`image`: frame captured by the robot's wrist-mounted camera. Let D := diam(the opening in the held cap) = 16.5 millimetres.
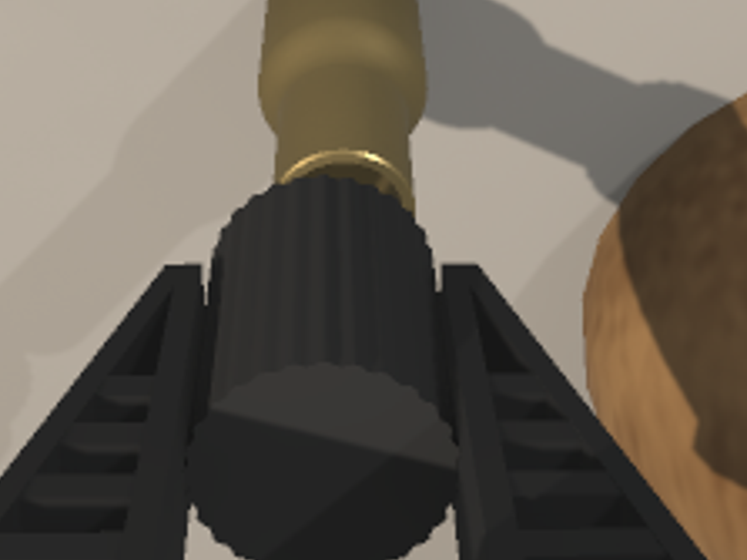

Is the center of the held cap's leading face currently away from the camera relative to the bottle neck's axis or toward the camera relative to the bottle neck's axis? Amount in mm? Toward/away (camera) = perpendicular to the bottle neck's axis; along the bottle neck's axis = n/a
toward, 0.6 mm
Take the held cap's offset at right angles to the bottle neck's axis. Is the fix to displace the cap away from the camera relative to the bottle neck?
Yes
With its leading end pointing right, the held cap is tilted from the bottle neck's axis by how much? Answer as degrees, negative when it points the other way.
-1
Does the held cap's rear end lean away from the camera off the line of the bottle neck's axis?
no
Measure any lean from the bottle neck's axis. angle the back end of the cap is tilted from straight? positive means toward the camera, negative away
+4°
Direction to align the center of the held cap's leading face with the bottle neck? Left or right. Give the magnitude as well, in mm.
right, 2.0 mm
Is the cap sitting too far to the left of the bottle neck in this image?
Yes
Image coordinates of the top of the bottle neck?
(343, 212)
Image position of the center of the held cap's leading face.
(322, 271)
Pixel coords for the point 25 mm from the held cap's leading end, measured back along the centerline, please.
(322, 466)
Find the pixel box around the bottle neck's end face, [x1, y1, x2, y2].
[271, 151, 415, 269]
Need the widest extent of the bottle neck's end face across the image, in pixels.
144 px
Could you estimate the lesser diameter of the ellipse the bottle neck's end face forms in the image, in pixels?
117 px
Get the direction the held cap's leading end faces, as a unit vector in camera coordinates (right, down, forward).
[-0.02, -0.38, 0.92]
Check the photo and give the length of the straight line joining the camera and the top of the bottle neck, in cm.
13.1 cm
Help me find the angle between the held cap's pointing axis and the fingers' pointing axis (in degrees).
0°
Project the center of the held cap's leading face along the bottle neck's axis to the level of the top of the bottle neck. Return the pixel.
(323, 207)
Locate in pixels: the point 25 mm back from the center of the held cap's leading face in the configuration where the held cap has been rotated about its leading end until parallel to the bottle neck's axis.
(318, 482)
